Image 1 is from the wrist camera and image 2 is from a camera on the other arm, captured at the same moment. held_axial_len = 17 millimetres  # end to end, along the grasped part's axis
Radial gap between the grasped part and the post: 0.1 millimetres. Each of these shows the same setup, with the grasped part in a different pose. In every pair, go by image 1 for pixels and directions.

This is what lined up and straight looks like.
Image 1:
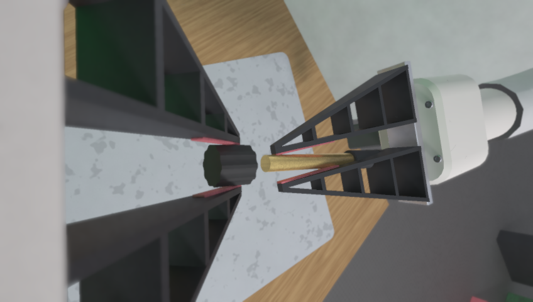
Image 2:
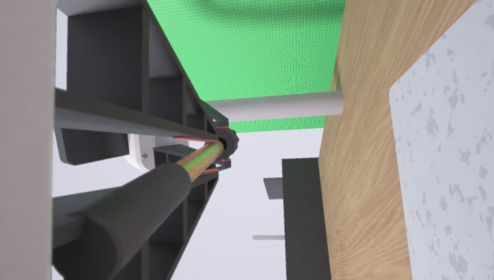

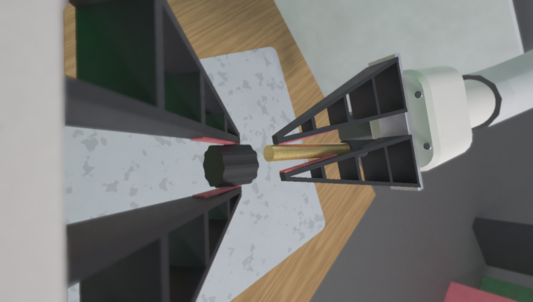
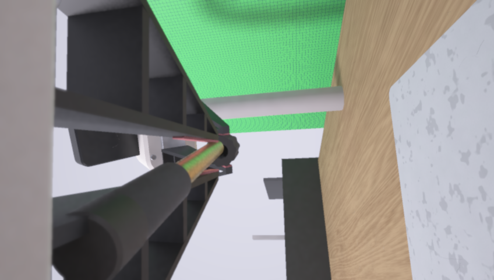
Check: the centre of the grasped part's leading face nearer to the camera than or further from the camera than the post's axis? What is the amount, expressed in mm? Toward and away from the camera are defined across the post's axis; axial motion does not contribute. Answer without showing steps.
0.1 mm nearer
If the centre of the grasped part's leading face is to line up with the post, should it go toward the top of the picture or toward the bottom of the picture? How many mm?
4.2 mm up
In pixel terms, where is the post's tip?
(268, 153)
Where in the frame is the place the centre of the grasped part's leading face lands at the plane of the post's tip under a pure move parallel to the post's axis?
(269, 162)

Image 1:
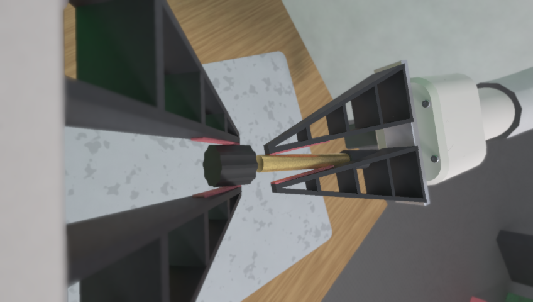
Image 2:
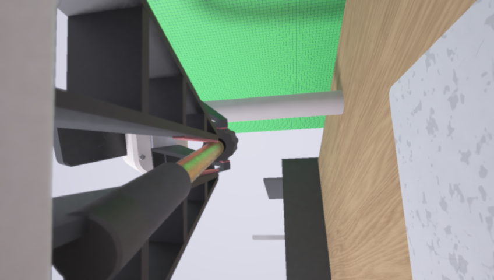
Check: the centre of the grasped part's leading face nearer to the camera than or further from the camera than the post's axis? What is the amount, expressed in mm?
0.0 mm
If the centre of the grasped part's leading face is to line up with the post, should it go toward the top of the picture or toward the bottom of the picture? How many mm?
0.1 mm up
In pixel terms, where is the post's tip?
(258, 163)
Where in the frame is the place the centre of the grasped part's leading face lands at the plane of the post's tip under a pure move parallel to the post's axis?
(258, 163)

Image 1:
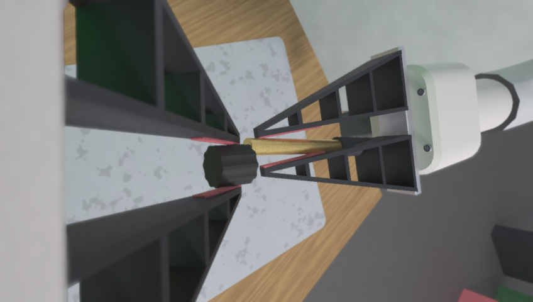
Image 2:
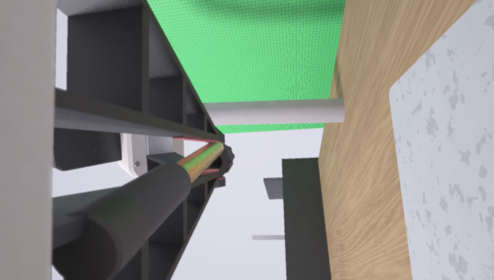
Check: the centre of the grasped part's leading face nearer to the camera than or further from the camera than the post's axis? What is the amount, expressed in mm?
1.5 mm nearer
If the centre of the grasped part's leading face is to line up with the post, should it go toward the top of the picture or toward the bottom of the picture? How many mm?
7.7 mm up
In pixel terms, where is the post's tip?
(247, 146)
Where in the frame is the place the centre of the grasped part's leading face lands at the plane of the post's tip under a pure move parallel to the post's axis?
(249, 163)
